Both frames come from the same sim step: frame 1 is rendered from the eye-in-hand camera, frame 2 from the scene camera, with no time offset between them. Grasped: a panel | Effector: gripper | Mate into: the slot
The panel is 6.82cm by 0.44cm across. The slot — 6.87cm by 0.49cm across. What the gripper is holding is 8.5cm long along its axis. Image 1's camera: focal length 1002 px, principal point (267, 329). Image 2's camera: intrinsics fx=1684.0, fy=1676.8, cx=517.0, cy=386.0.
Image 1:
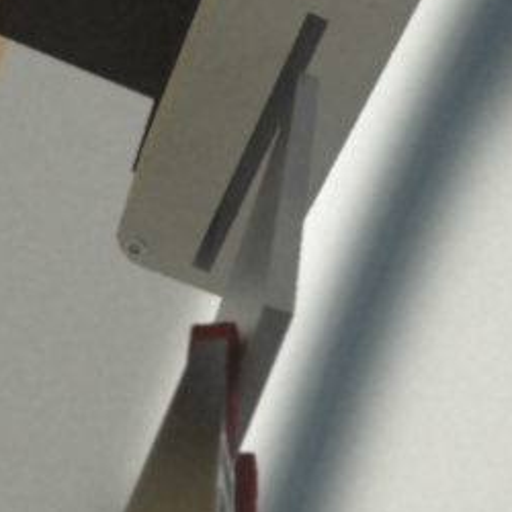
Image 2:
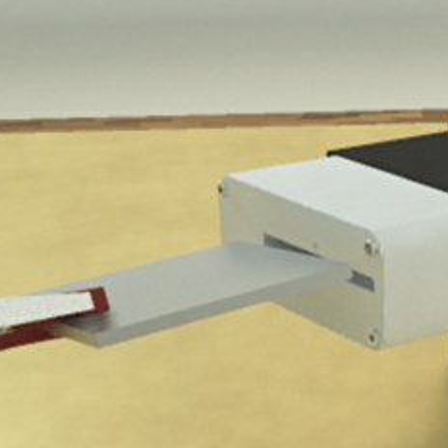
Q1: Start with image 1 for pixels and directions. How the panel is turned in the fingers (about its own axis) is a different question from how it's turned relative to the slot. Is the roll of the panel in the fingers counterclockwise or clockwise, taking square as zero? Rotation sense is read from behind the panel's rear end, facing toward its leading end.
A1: clockwise
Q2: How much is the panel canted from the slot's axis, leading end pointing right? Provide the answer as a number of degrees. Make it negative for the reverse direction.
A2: 2.8
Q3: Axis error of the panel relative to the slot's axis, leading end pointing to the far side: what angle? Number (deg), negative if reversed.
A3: -0.5
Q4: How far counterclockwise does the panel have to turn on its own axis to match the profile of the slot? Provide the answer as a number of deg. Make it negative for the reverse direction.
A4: -6.4
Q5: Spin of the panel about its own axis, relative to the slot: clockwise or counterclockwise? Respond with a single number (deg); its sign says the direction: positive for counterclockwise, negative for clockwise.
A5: 6.4
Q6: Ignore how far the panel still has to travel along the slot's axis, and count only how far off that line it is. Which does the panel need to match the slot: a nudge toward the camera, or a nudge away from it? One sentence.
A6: It needs a nudge toward the camera.
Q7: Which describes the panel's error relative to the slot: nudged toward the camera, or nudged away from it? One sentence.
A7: It's nudged away from the camera.
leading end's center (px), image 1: (261, 213)
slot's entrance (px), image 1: (254, 153)
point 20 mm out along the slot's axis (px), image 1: (250, 194)
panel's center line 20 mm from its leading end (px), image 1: (252, 260)
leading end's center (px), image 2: (293, 258)
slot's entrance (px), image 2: (316, 261)
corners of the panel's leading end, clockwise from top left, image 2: (238, 240), (351, 263), (353, 277), (240, 253)
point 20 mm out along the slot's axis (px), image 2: (262, 272)
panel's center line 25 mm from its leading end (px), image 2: (224, 276)
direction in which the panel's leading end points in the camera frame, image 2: [0.77, -0.27, 0.58]
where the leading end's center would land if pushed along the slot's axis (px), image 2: (327, 251)
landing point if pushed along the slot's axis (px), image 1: (263, 186)
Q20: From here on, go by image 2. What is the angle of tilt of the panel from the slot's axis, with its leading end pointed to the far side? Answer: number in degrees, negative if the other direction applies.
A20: 0.5
